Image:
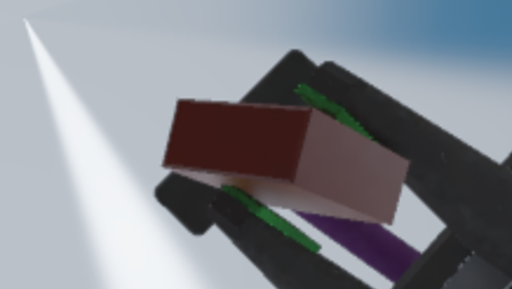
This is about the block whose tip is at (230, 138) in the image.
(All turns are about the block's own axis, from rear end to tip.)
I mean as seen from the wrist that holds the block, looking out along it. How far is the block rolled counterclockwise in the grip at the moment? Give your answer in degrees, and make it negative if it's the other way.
-25

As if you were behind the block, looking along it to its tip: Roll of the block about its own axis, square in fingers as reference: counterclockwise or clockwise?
Clockwise

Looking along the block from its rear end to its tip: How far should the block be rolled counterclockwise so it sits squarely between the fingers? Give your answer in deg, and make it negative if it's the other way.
25

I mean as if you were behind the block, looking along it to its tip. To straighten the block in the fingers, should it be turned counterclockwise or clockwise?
Counterclockwise
